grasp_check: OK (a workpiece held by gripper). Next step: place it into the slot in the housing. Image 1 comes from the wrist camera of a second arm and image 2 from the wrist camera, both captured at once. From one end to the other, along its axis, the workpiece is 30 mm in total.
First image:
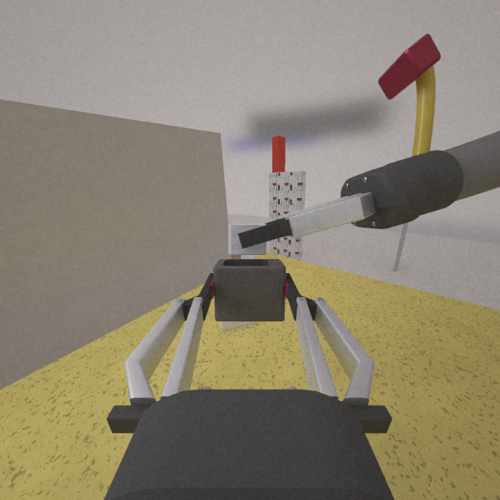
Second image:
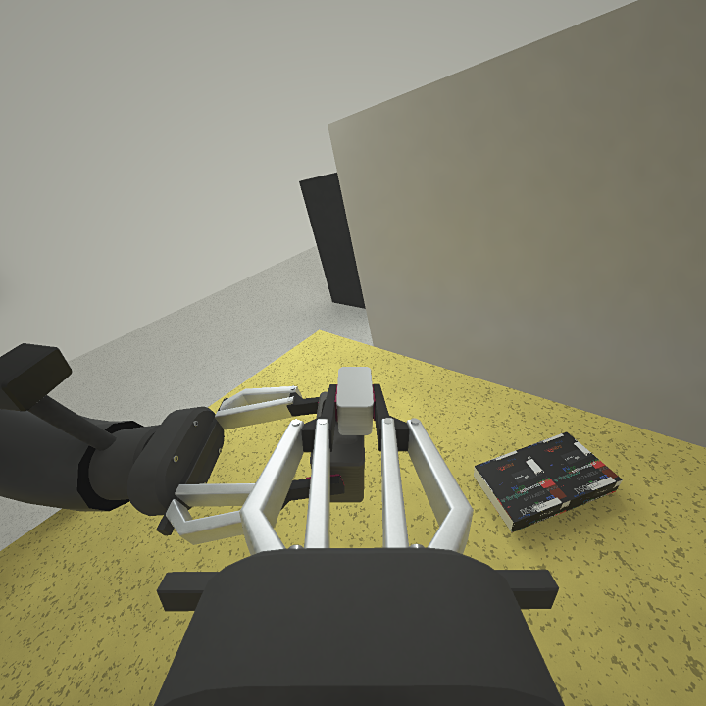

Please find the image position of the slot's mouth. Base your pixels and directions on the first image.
(245, 262)

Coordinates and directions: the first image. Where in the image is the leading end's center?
(247, 252)

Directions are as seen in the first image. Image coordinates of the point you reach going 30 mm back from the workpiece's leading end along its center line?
(247, 224)

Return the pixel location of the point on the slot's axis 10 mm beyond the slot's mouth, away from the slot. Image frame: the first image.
(245, 252)

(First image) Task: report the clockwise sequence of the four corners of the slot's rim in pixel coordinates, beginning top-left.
(225, 259), (266, 259), (269, 266), (221, 266)

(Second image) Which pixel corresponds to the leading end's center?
(355, 413)

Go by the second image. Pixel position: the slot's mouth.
(339, 418)

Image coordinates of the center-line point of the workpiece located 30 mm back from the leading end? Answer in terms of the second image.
(354, 385)

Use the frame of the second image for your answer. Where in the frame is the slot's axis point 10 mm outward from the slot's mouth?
(339, 410)

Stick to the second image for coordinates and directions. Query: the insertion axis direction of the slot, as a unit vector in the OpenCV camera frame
[0.01, 0.79, 0.61]

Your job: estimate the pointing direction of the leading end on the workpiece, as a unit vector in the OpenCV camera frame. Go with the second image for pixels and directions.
[0.01, 0.78, 0.62]

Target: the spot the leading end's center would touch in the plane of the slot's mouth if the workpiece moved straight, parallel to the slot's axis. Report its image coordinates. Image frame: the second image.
(355, 420)

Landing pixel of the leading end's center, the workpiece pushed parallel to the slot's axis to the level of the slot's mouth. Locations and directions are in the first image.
(247, 259)

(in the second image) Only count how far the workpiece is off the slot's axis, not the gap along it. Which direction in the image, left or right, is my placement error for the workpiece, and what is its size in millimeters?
Right, 11.9 mm

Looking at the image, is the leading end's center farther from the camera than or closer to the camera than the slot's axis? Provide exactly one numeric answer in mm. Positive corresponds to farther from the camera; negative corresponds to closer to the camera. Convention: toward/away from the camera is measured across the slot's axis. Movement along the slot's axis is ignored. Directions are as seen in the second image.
-2.1

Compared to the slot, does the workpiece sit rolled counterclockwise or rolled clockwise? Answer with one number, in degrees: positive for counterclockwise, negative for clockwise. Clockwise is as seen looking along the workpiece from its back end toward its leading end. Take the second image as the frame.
1

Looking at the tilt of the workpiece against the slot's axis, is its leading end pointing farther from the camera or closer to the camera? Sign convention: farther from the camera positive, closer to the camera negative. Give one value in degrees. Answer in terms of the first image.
0

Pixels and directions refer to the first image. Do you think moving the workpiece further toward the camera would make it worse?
No
